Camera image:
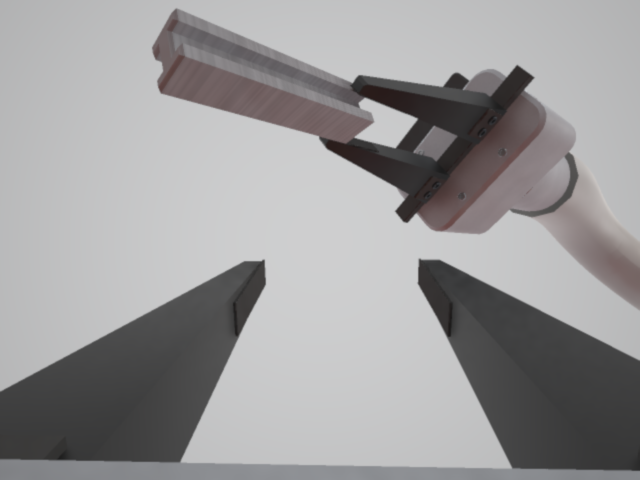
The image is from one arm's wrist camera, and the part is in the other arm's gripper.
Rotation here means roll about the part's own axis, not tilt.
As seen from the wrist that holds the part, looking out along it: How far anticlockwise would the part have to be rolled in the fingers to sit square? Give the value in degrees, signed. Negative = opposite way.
-22
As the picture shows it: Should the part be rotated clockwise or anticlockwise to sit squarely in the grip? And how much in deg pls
22 deg anticlockwise
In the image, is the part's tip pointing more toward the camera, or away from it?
Toward
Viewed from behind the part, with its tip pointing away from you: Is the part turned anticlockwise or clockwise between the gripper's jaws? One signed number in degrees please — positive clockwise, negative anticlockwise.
-22
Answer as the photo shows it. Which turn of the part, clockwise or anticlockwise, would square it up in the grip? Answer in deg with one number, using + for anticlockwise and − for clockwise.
+22
